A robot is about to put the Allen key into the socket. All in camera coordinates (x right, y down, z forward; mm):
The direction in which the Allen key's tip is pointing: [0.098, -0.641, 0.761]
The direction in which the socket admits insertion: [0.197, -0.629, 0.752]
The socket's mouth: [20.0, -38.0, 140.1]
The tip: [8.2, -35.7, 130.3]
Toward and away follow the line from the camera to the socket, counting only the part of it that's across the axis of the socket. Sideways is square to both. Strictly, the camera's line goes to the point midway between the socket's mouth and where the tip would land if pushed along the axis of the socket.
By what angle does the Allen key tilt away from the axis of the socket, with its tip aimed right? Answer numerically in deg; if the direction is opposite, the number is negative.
-6
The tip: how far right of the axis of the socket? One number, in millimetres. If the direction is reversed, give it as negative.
-10.5
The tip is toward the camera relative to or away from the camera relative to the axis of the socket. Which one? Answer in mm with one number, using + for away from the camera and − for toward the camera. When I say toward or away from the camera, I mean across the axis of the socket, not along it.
-2.6
